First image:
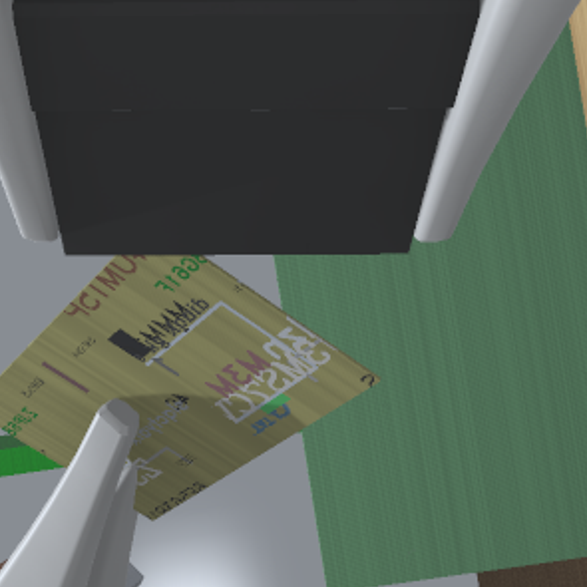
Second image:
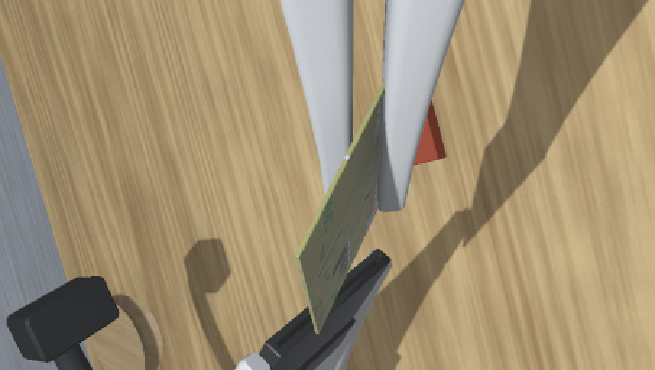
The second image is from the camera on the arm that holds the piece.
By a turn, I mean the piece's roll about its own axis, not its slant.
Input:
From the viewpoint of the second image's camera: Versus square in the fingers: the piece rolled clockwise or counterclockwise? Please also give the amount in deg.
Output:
Clockwise, 25.8°

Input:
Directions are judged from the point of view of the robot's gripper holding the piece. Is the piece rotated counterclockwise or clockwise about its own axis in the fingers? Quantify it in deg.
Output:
Clockwise, 25.8°

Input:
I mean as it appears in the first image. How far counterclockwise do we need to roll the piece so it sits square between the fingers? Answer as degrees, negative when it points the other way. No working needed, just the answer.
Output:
-25.8

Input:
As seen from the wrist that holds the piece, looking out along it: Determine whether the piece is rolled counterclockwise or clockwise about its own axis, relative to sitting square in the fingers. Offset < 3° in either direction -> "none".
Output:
Clockwise
